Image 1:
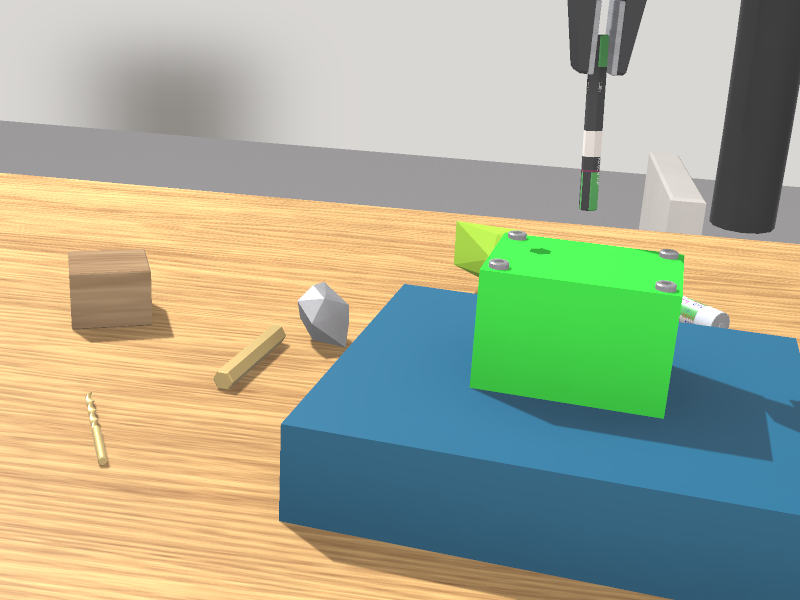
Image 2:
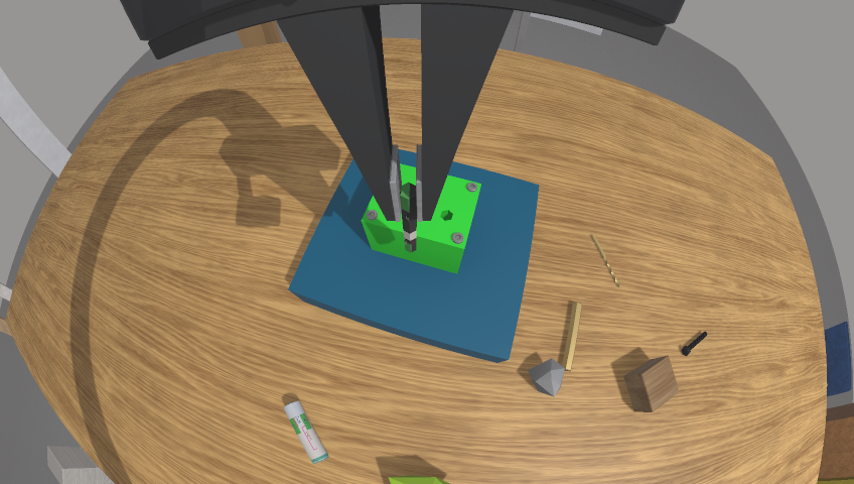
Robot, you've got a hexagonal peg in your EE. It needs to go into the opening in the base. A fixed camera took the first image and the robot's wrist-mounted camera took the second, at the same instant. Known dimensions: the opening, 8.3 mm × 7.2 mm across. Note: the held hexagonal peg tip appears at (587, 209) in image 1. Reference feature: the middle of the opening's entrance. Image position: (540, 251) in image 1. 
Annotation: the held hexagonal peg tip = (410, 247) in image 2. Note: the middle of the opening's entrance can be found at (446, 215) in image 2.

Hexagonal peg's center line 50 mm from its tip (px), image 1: (596, 74)
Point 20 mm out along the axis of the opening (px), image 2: (448, 197)
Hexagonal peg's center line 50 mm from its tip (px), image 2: (409, 207)
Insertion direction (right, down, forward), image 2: [-0.01, 0.43, 0.90]
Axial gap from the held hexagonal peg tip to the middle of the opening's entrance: 0.94 cm
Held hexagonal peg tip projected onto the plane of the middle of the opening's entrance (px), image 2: (411, 253)
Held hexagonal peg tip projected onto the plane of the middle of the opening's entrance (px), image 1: (584, 233)
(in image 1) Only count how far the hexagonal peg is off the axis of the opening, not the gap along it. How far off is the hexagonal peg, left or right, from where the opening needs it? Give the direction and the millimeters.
15.4 mm right
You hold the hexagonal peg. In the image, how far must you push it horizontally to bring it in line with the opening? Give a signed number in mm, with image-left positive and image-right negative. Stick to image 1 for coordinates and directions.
+15.4 mm
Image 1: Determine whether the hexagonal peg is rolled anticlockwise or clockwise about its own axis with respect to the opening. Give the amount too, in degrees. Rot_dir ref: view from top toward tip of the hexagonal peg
Anticlockwise, 17.1°
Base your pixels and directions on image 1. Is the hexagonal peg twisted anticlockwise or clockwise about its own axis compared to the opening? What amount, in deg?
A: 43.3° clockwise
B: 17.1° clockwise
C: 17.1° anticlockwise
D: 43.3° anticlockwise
C
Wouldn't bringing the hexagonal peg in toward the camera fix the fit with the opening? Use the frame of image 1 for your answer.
Yes
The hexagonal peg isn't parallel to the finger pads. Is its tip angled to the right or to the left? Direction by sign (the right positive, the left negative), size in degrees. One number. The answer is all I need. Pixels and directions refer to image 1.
1.5
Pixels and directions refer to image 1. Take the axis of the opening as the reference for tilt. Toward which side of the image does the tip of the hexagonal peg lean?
Right
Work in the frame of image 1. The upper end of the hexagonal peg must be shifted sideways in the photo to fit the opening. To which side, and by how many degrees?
Right, 2.7°
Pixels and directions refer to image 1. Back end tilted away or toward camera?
away
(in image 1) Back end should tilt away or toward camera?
toward
